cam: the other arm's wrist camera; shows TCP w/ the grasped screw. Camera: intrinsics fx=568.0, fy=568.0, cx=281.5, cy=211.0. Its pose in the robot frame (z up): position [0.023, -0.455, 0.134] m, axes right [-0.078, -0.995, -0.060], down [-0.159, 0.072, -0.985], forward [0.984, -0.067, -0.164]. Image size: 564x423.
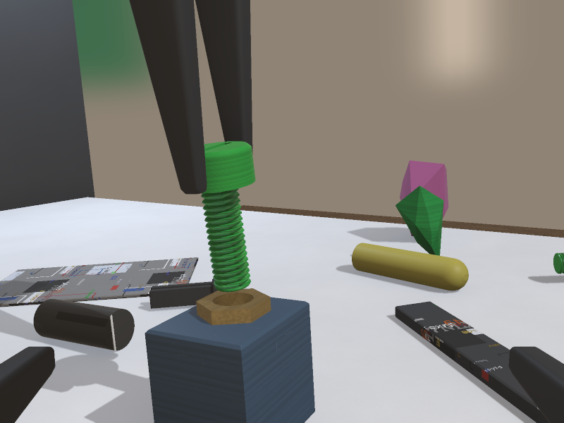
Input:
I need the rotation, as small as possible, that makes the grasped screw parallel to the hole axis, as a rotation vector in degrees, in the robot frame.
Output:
[3, 5, 0]

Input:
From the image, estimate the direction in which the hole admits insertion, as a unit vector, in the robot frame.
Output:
[0.00, 0.00, -1.00]

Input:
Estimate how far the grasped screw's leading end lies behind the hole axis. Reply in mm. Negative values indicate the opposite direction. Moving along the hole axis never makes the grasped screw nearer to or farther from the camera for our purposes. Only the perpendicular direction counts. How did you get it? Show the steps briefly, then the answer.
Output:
Lower end at [232, 285], hole at [233, 299]
Gap along the axis ≈ 4.2 mm
Pushed straight in, it lands at [233, 297]
Its miss has a component of 1.2 px away from the viewer
Scale that way ≈ 0.96 px/mm
Offset = 1.2 / 0.96 = 1.2 mm
Answer: 1.2

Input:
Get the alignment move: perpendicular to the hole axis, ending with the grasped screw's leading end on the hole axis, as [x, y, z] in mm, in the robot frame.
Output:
[-1.2, 0.2, 0.0]

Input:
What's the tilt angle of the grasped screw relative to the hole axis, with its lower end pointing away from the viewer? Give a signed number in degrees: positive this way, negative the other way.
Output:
5

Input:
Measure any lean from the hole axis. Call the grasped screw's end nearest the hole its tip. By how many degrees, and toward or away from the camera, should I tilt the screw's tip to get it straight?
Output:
5 degrees, toward the camera.

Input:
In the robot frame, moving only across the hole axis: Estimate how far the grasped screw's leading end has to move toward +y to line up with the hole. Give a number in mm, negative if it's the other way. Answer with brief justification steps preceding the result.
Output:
Move to the right ≈ -0.3 mm, along [0.03, -1.00, 0.00]
Move away from the viewer ≈ -1.2 mm, along [1.00, 0.03, 0.00]
y: -0.3 × -1.0 + -1.2 × 0.03 = 0.3 mm
Answer: 0.3

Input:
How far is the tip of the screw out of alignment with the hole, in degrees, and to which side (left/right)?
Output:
3 degrees, right

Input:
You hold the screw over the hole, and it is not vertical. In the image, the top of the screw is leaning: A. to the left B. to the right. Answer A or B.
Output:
A
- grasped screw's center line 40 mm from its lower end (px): [215, 162]
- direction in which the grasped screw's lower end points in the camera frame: [0.11, 0.96, 0.26]
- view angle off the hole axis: 72°
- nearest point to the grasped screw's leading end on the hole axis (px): [232, 286]
